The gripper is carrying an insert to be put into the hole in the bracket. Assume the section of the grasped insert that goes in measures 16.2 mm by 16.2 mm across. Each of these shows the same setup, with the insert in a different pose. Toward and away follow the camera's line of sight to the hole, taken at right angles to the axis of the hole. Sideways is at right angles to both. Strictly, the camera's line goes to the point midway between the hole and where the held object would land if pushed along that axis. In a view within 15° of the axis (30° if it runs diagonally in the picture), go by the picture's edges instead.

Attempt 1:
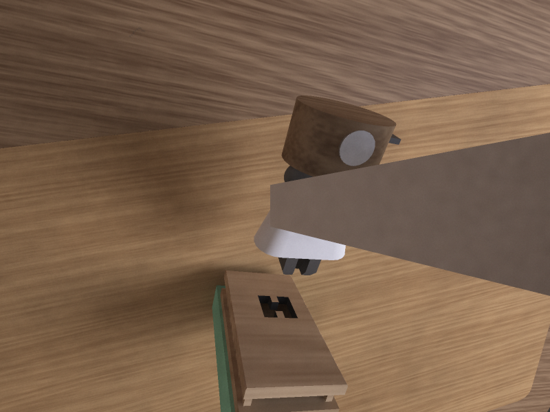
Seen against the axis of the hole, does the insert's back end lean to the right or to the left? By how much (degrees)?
right, 3°

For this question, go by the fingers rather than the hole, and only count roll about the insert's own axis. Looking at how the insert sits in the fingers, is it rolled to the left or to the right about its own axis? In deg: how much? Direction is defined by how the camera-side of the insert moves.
left, 18°

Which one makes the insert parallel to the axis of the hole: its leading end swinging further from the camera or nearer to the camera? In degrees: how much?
nearer, 11°

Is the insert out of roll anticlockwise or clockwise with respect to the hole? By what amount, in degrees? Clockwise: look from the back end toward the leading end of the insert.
anticlockwise, 1°

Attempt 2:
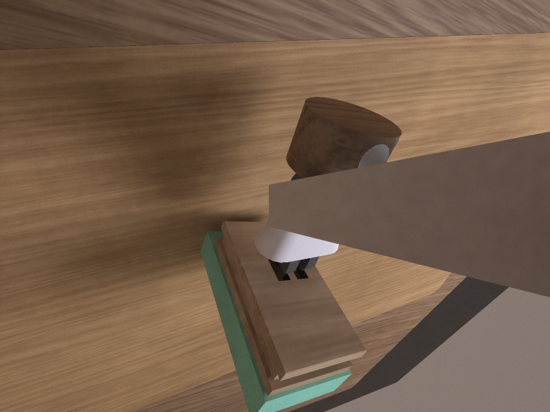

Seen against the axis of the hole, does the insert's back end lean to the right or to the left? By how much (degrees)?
left, 5°

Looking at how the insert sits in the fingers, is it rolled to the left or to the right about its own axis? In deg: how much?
0°

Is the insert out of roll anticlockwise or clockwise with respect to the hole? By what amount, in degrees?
anticlockwise, 3°

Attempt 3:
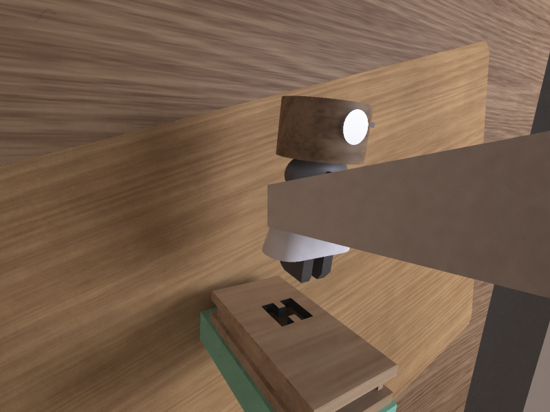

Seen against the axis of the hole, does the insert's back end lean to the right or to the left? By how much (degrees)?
right, 2°

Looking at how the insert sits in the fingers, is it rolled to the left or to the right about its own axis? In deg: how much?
0°

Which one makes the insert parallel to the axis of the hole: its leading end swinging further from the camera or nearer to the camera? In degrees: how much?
nearer, 1°

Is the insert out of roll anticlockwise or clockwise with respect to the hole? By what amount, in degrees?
0°

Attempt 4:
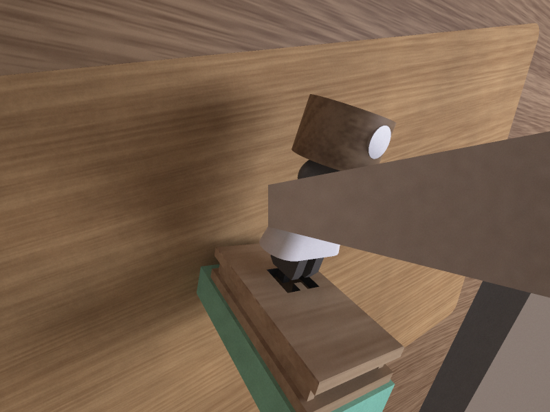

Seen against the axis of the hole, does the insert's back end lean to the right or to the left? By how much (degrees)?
right, 5°

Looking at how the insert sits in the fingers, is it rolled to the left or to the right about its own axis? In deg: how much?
right, 7°

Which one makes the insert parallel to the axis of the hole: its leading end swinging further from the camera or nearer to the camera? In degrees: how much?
further, 2°

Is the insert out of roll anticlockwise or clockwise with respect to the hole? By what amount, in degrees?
anticlockwise, 7°

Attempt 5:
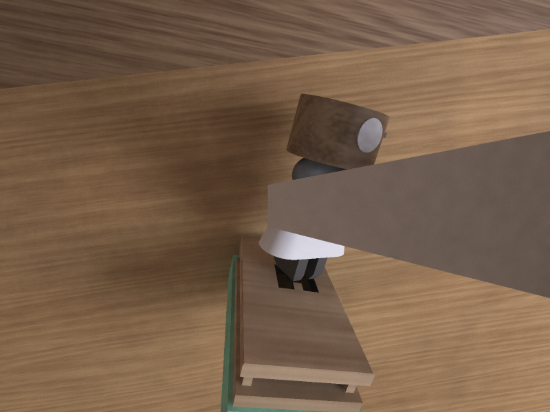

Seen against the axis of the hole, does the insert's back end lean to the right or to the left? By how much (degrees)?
right, 1°

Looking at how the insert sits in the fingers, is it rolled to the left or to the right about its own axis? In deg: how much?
0°

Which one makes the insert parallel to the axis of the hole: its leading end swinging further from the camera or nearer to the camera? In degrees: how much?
further, 4°

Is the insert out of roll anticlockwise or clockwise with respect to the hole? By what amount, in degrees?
anticlockwise, 26°

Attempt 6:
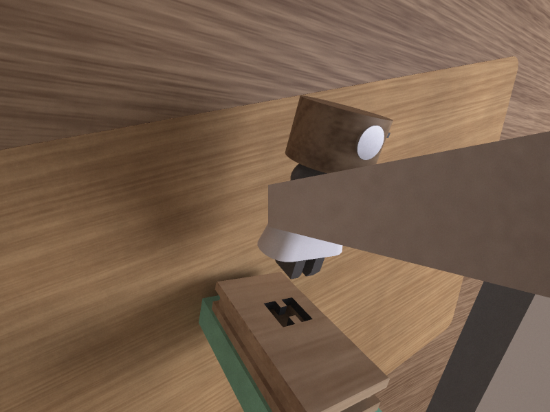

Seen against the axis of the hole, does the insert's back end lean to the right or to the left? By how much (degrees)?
right, 3°

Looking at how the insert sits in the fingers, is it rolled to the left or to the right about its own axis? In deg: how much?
0°

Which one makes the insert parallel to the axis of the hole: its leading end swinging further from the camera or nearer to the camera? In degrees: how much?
nearer, 4°

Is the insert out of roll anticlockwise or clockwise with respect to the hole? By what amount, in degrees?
0°

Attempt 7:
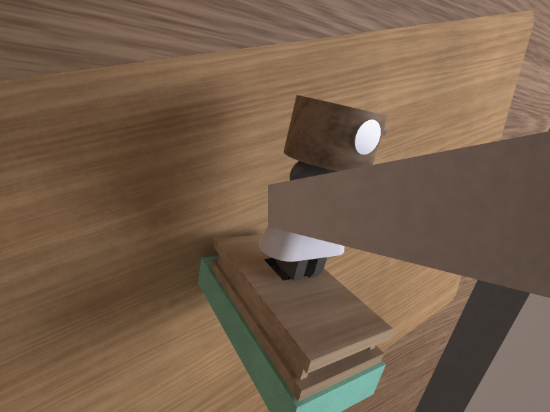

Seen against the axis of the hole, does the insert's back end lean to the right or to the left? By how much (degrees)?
right, 1°

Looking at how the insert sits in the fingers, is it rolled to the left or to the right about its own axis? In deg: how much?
0°

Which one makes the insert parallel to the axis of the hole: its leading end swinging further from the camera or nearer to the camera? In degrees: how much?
further, 1°

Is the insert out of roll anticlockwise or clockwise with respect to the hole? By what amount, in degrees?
0°

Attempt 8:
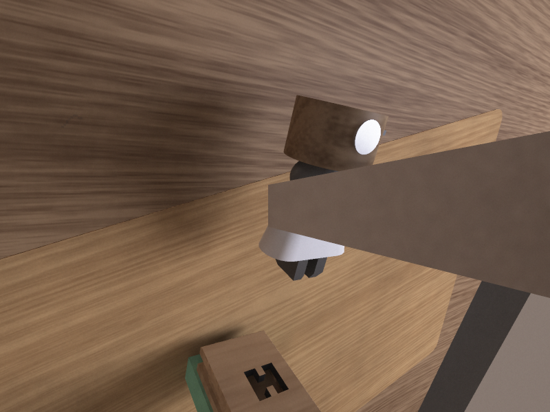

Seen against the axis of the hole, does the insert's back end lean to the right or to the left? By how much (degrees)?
0°

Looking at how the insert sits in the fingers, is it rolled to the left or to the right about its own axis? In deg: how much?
0°

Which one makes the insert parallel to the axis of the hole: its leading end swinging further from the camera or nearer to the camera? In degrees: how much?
0°

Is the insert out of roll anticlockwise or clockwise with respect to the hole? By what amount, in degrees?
0°
